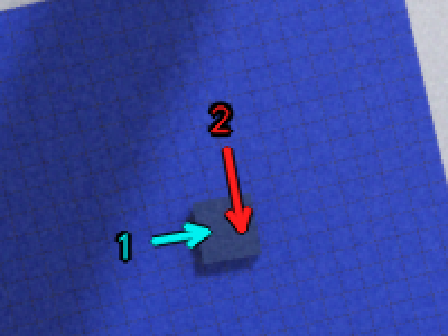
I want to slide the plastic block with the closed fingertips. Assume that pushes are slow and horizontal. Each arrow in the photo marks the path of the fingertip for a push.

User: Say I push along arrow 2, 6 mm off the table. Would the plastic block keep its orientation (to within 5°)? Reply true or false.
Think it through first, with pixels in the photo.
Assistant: The push goes from (227, 149) to (241, 229).
In the photo, it goes mostly down.
The center of mass is at (227, 228).
The push's line passes right of the center of mass.
Pushing down, right of the center of mass, turns it clockwise.
Answer: false
